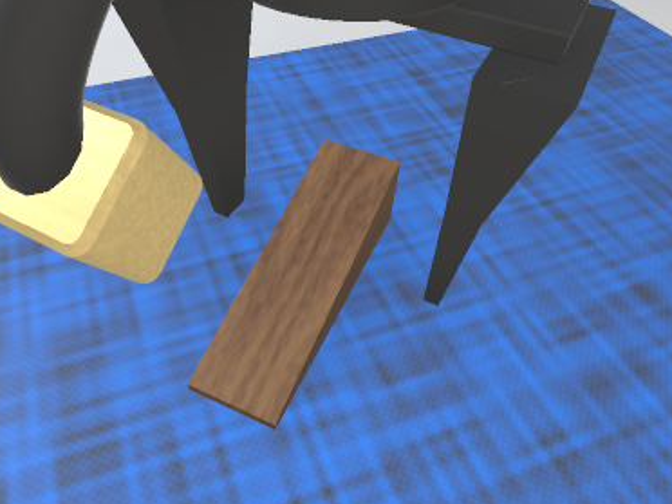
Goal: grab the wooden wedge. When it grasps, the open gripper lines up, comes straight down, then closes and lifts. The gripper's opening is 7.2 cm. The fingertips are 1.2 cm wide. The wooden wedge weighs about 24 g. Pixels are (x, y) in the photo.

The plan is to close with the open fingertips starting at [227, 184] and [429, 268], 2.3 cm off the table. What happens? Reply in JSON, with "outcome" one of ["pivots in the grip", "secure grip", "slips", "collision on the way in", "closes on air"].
{"outcome": "closes on air"}
